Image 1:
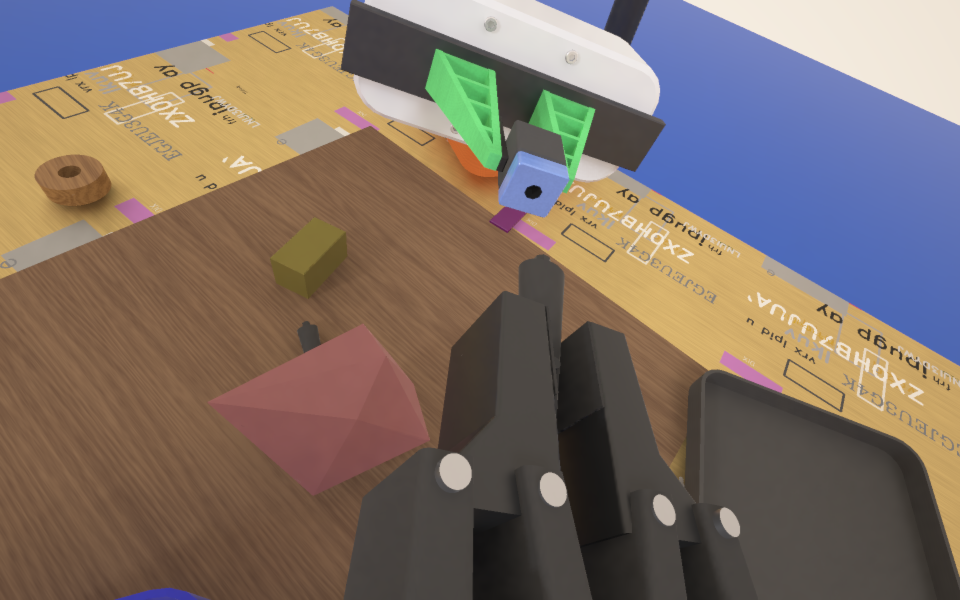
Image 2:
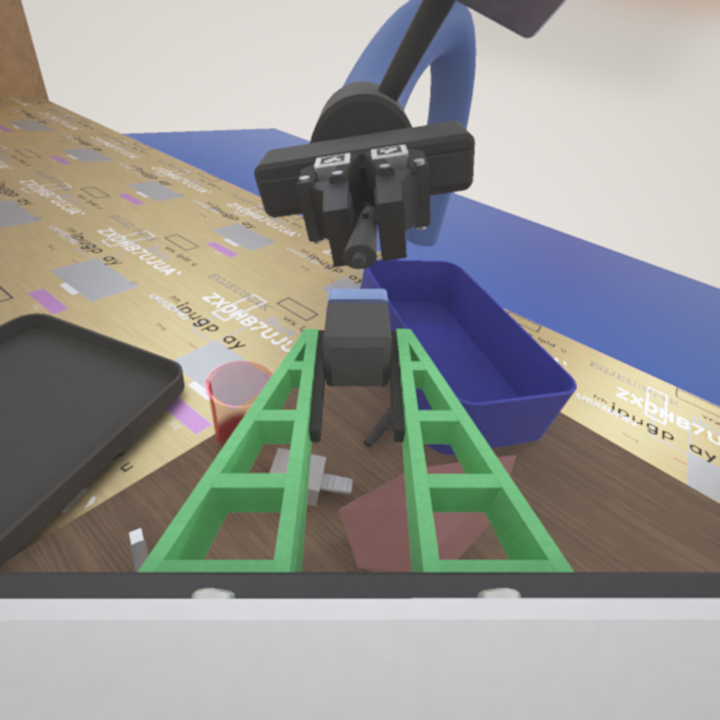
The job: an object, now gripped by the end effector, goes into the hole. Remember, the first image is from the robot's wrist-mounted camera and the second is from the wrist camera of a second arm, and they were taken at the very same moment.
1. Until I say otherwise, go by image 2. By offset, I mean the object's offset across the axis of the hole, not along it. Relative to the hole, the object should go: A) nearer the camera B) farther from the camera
B
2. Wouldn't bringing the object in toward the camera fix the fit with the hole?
No
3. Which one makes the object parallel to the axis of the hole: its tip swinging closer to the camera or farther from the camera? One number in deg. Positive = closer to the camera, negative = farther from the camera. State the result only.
0
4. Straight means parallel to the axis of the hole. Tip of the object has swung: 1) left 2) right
1
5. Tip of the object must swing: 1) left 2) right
2
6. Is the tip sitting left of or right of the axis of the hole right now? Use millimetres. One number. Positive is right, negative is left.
0.2
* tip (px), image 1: x=541, y=260
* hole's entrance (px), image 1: x=533, y=192
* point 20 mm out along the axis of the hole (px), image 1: x=538, y=239
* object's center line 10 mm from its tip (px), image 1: x=541, y=289
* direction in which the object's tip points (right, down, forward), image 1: [0.10, -0.75, 0.65]
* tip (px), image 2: x=358, y=263
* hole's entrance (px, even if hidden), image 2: x=357, y=312
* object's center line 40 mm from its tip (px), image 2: x=368, y=220
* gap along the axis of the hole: 28.7 mm
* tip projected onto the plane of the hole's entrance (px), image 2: x=358, y=309
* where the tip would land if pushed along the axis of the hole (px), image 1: x=534, y=189
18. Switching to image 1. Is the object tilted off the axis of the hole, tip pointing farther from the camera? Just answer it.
yes
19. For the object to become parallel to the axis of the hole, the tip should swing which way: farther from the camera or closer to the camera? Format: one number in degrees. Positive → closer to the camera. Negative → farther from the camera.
3
